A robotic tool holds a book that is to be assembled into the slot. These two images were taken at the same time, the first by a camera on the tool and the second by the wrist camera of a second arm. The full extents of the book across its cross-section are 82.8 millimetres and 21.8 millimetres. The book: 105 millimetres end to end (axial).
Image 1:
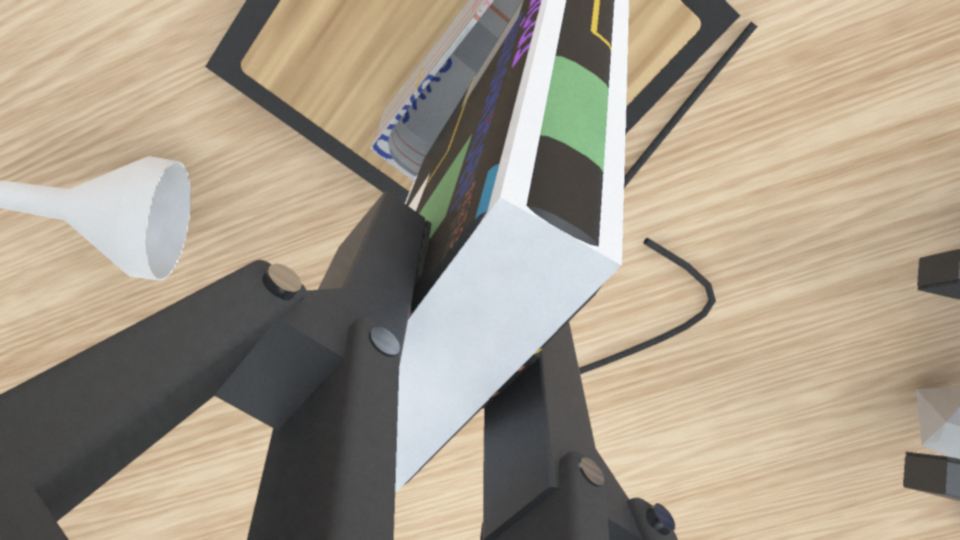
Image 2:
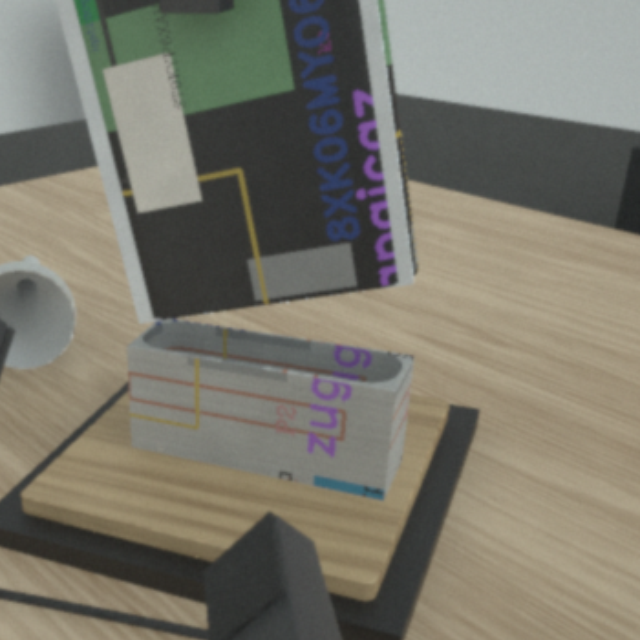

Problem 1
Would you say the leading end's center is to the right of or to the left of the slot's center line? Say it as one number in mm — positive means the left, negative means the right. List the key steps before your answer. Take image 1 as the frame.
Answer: Leading end at x=510, y=92, slot at x=487, y=70
Gap along the axis ≈ 21.2 mm
Pushed straight in, it lands at x=509, y=70
Its miss has a component of 21.3 px to the right
Scale that way ≈ 3.32 px/mm
Offset = 21.3 / 3.32 = 6.4 mm
Final answer: -6.4
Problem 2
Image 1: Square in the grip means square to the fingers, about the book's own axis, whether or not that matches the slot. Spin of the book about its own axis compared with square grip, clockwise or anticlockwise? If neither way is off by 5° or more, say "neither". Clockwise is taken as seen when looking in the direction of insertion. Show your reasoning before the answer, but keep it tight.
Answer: Across its leading end, its midline runs from x=480, y=74 to x=540, y=110
Square in the fingers, that would run from x=483, y=70 to x=537, y=114
So it's rolled about 9° anticlockwise
Final answer: anticlockwise
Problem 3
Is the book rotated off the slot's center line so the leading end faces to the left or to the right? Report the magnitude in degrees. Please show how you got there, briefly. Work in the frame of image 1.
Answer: Leading end at x=510, y=92
50 mm back along its center line: x=482, y=197
If it were straight, that would be at x=516, y=163
The difference has a component of 35.7 px to the left
At about 4.49 px/mm, that's 35.7 / 4.49 = 8.0 mm
Its rear end leans asin(8.0 / 50) = 9° that way, so its leading end points to the right
Final answer: 9° right
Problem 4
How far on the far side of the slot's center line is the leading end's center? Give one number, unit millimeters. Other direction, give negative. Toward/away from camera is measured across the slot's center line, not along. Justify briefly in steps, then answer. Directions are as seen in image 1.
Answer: Image 1: leading end at x=510, y=92, slot at x=487, y=70
Image 2: leading end at x=276, y=294, slot at x=267, y=349
Let g be the gap along the axis, d the offset away from image 1's camera, and s the offset to the right in image 1
s ≈ 6.4 mm
In image 1 it looks 6.0 mm out along the axis: 0.27 g + 0.96 d - 0.05 s = 6.0
In image 2 it looks 16.8 mm out along the axis: 0.91 g - 0.17 d - 0.38 s = 16.8
Solving: g = 21.2 mm, d = 0.6 mm
Final answer: 0.6
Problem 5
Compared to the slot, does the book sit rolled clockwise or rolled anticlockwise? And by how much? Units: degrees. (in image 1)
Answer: 9° anticlockwise
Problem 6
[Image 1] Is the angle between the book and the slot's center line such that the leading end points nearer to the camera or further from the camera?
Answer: nearer
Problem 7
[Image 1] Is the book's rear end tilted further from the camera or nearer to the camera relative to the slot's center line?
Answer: further
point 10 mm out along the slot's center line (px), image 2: x=268, y=320
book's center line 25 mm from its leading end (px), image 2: x=260, y=212
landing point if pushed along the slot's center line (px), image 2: x=273, y=358
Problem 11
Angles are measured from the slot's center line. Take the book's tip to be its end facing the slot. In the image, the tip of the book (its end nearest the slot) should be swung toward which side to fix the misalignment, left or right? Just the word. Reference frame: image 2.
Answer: left
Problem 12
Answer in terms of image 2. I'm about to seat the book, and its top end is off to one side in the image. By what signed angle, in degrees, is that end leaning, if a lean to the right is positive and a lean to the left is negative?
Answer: -13°
